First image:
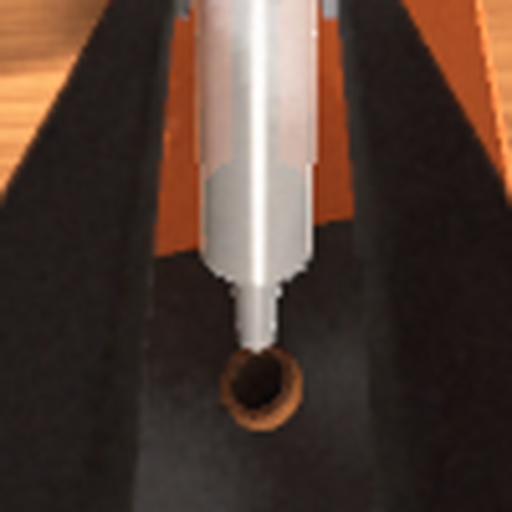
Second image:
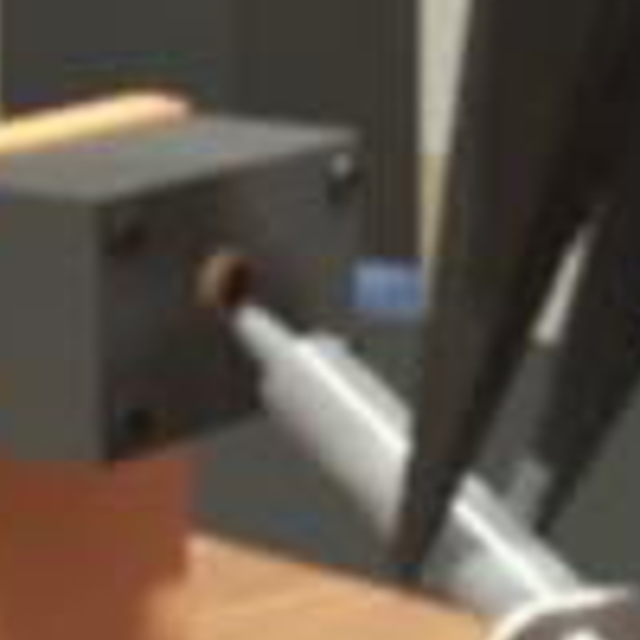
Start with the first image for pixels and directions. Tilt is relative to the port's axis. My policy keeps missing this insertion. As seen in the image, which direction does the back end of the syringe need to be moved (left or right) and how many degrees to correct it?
Left, 17 degrees
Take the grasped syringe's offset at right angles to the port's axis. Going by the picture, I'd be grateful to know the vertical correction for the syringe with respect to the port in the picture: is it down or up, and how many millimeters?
Down, 4.1 mm
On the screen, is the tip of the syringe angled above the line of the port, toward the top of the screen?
No
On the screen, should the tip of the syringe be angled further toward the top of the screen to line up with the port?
Yes
